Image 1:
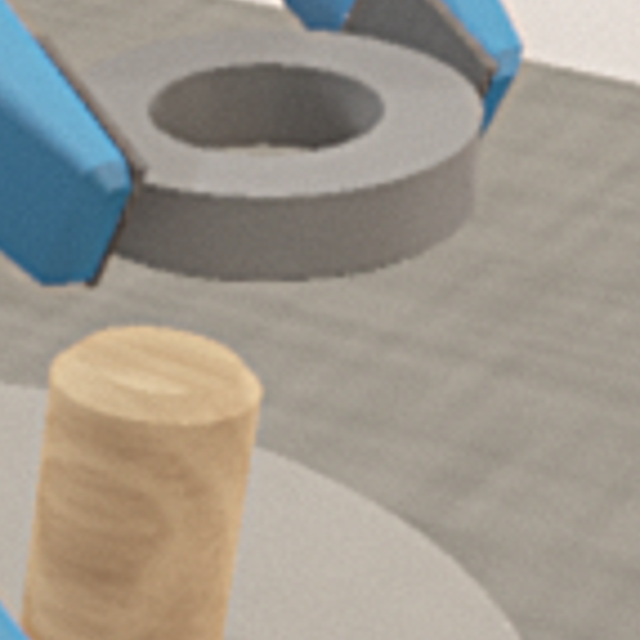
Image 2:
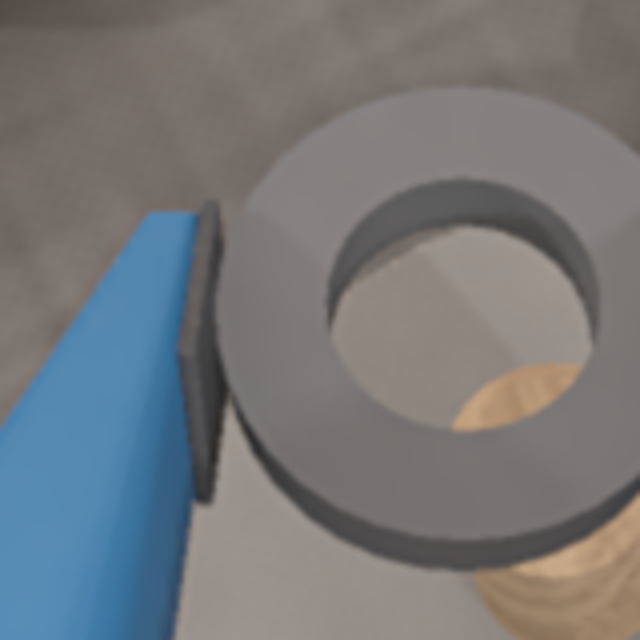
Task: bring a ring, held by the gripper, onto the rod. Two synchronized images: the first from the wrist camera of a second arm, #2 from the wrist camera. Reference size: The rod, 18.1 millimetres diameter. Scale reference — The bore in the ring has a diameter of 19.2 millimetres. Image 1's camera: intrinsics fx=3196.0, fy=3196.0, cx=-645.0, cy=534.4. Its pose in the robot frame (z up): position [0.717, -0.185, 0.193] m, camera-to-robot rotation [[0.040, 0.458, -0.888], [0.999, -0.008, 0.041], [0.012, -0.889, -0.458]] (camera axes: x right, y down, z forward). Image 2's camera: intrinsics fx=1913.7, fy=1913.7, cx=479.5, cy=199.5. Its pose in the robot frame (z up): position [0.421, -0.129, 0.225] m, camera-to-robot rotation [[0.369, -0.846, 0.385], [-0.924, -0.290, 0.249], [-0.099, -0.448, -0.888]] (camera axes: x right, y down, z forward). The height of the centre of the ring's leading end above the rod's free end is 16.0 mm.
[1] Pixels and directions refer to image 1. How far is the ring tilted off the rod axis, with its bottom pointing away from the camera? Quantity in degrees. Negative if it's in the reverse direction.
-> 5

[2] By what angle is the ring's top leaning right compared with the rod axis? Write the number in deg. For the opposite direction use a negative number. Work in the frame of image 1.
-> -6

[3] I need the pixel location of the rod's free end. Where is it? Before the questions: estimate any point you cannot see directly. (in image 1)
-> [158, 359]

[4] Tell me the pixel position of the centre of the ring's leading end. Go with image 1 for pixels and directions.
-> [261, 193]

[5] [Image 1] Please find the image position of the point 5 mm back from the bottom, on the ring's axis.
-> [263, 139]

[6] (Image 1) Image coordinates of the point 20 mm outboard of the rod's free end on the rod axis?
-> [188, 143]

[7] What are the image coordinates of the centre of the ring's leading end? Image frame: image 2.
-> [461, 343]

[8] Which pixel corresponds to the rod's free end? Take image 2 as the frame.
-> [551, 459]

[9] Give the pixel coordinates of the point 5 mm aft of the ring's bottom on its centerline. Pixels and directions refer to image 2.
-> [463, 316]

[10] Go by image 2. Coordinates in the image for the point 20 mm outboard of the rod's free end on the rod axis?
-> [533, 366]

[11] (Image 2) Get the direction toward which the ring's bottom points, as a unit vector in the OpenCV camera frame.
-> [-0.03, 0.45, 0.89]

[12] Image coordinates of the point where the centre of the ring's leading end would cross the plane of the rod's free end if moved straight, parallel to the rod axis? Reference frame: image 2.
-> [482, 418]

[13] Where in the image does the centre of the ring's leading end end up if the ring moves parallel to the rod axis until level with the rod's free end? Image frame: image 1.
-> [235, 365]
